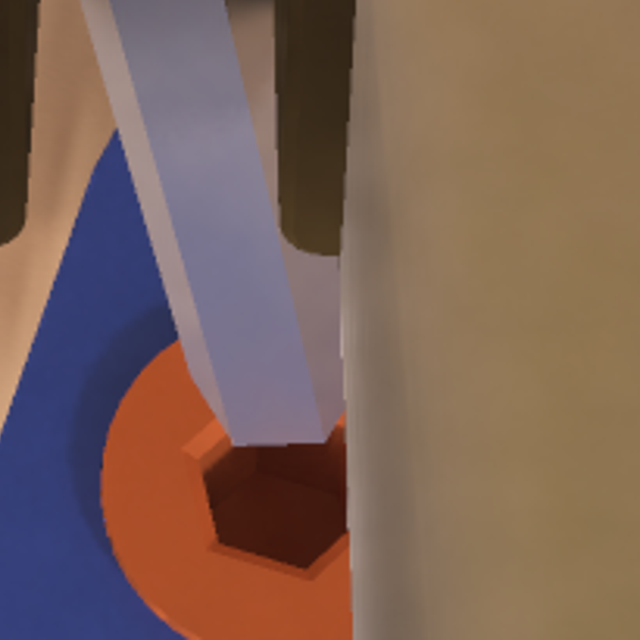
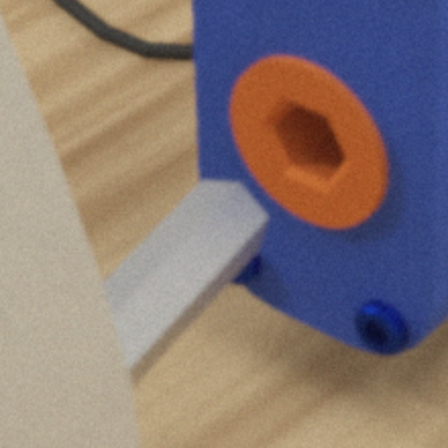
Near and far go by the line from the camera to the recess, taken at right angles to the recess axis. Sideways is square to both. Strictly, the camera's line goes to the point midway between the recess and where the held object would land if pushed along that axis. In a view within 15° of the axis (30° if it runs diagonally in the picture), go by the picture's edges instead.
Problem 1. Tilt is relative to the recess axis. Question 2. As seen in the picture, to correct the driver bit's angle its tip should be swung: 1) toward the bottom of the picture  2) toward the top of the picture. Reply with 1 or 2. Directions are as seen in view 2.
1

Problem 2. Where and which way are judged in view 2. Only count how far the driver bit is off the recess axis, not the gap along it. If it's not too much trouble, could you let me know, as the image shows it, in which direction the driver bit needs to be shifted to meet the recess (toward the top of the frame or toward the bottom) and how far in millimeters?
Toward the top of the frame, 0.8 mm

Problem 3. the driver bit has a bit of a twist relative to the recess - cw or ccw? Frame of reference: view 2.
ccw

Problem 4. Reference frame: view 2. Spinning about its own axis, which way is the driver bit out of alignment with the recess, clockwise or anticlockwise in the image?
It's out anticlockwise.

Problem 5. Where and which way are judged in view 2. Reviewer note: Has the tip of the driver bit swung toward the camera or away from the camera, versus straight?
The tip has swung 6° away from the camera.
